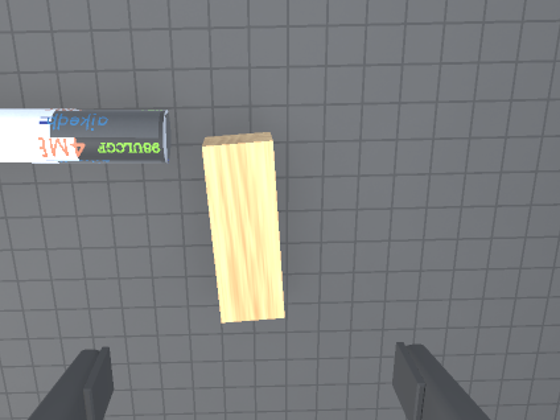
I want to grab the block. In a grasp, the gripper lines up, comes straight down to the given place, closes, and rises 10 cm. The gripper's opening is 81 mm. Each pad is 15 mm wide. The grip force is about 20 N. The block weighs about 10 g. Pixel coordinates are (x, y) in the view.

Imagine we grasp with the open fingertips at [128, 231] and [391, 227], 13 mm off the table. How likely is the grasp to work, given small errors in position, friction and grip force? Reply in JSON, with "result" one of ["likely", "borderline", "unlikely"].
{"result": "borderline"}
